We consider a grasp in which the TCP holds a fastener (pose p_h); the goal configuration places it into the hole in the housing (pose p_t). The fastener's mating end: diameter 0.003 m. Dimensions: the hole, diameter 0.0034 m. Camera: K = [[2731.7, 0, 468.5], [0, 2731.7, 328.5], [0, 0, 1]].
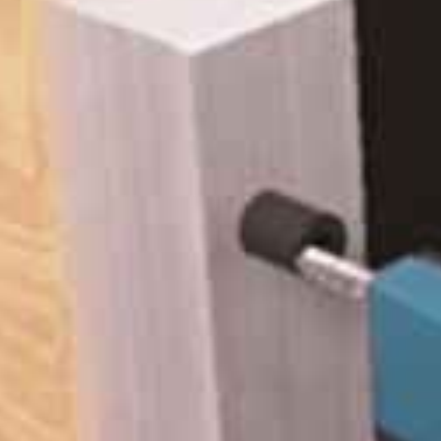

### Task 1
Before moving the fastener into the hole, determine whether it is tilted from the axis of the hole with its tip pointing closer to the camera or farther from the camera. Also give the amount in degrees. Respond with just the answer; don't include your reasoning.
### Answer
0.0°

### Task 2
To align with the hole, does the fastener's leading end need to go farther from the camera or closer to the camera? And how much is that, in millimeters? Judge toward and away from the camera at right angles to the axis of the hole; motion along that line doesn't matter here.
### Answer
farther, 1 mm

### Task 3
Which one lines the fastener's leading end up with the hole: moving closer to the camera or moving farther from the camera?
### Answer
farther

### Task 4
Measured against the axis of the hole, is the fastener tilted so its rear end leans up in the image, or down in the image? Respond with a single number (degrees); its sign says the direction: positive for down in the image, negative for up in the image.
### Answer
0.0
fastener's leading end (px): (307, 261)
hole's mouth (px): (322, 247)
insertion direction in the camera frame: [-0.73, -0.30, 0.61]
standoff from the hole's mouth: 0 mm
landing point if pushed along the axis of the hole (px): (306, 260)
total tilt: 0.0°
